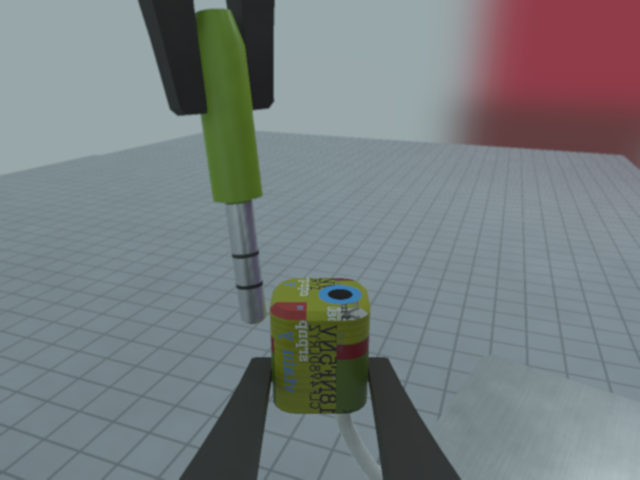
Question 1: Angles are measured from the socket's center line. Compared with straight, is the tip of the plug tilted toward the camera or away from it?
The tip is tilted 6° toward the camera.
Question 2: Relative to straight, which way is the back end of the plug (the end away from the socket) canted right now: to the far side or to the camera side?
Far side
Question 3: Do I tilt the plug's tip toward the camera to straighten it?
No.
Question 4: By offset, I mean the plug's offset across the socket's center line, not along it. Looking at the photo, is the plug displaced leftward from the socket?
Yes
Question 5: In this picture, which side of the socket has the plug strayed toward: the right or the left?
It has strayed toward the left.
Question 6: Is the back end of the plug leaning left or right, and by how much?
Left, 5°
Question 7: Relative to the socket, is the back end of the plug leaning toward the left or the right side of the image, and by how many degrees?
Toward the left side, 5 degrees
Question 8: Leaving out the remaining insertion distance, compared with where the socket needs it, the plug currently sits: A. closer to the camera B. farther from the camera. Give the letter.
A
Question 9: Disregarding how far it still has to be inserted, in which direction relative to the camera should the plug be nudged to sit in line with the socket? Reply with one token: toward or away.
away
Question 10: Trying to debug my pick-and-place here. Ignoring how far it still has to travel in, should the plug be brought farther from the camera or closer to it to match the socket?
Farther
